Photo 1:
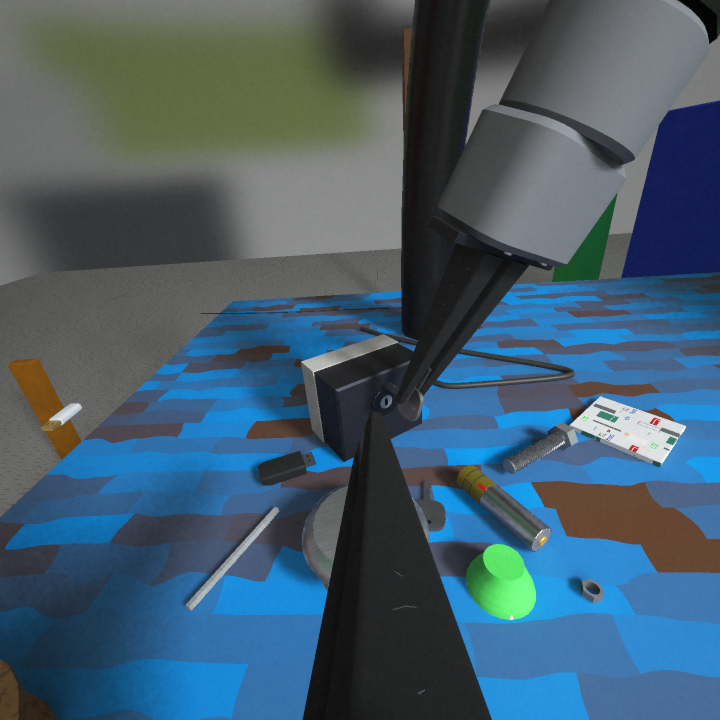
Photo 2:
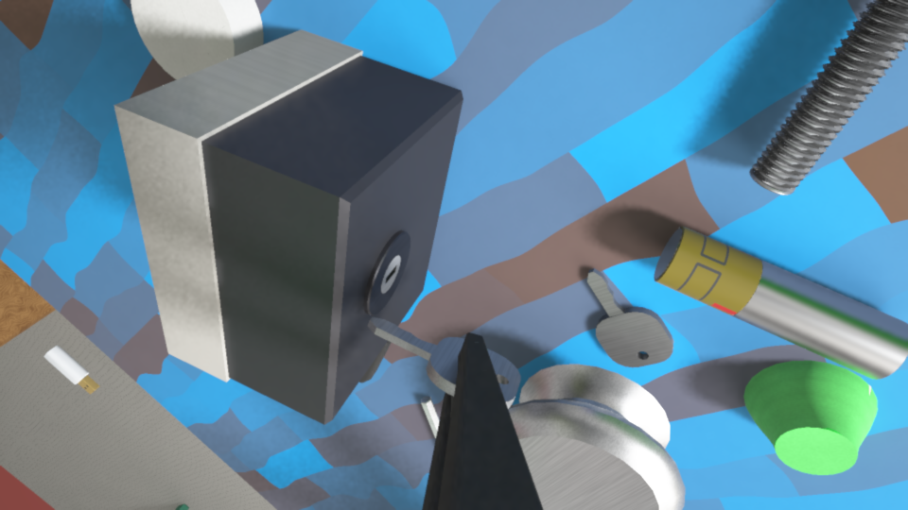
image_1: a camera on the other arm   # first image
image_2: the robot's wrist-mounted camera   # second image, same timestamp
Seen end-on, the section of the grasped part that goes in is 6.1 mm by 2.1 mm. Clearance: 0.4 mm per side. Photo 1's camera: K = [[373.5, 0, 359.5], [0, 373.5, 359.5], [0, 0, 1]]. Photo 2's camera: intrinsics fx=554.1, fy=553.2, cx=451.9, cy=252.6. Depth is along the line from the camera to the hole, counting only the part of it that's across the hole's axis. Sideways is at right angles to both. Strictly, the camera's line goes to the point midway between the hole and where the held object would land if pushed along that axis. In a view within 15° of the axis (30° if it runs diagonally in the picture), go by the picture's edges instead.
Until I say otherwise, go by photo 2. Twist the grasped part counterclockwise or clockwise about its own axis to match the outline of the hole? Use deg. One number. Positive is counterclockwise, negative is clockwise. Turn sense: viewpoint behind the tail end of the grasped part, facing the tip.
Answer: 19.5
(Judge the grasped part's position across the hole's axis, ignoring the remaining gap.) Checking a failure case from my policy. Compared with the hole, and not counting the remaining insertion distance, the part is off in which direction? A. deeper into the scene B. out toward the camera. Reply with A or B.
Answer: B
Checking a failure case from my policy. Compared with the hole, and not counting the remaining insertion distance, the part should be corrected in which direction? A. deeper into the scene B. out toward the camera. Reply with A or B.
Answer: A
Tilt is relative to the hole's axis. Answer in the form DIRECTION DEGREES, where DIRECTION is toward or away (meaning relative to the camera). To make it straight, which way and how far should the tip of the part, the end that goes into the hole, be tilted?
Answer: away 3.1
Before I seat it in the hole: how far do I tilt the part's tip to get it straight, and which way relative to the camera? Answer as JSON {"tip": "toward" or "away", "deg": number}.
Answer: {"tip": "away", "deg": 3.1}
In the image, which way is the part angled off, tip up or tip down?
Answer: Tip up
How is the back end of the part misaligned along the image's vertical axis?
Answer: Tilted down
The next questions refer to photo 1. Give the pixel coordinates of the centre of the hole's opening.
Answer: (386, 401)
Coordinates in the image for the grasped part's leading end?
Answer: (386, 384)
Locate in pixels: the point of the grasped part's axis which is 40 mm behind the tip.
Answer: (417, 408)
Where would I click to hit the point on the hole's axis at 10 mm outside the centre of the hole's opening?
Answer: (393, 407)
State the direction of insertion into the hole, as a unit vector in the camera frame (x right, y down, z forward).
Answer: [-0.54, -0.35, 0.77]
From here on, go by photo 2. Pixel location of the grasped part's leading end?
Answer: (370, 321)
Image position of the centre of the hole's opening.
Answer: (390, 274)
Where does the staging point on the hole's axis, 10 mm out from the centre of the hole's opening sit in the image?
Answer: (421, 287)
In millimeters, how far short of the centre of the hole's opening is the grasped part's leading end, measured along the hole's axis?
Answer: 3 mm
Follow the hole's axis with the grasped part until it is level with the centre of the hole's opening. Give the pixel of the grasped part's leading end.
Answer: (358, 316)
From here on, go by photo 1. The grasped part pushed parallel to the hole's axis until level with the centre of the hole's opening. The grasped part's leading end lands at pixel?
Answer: (384, 382)
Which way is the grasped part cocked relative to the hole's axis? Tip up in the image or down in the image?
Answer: up
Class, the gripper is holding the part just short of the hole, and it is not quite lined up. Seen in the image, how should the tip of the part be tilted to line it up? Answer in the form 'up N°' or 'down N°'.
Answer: down 3.2°
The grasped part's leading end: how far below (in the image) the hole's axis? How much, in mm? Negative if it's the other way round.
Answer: -12
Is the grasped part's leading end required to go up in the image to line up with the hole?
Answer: no
